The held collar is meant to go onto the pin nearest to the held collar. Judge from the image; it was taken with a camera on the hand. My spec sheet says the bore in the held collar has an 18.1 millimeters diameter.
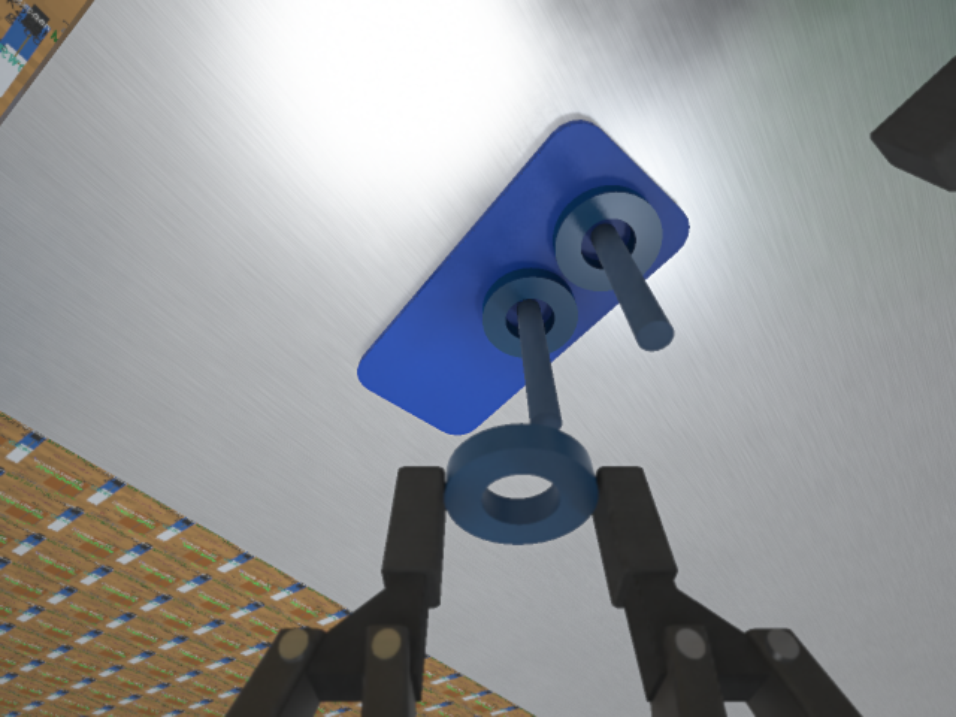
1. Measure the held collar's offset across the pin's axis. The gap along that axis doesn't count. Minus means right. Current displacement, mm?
8 mm

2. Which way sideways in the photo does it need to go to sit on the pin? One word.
right

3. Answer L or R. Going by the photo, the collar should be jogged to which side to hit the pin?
R

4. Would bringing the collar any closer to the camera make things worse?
Yes

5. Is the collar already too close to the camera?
Yes
